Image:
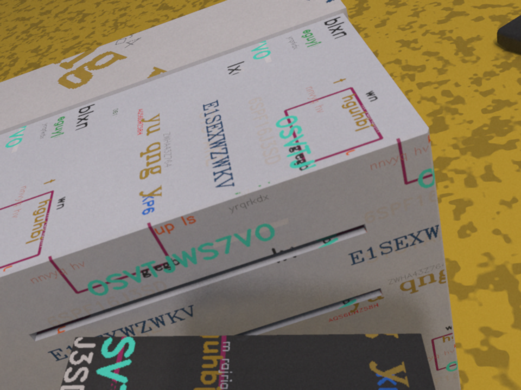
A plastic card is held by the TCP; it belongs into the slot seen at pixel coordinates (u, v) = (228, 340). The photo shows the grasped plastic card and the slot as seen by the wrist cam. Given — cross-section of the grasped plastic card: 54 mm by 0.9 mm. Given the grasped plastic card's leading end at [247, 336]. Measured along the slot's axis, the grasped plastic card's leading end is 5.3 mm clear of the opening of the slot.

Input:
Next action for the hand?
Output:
Tilt the plastic card's back end 9 degrees right and 2 degrees toward the camera, pivoting on its tip. Twist it 16 degrees counterclockwise, as seen from its back end. Move the plastic card 3 mm left and 7 mm away from the camera. Then push it straight in.
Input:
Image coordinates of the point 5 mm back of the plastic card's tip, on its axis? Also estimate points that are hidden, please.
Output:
[247, 364]
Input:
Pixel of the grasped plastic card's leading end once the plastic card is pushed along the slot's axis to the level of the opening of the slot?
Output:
[243, 310]
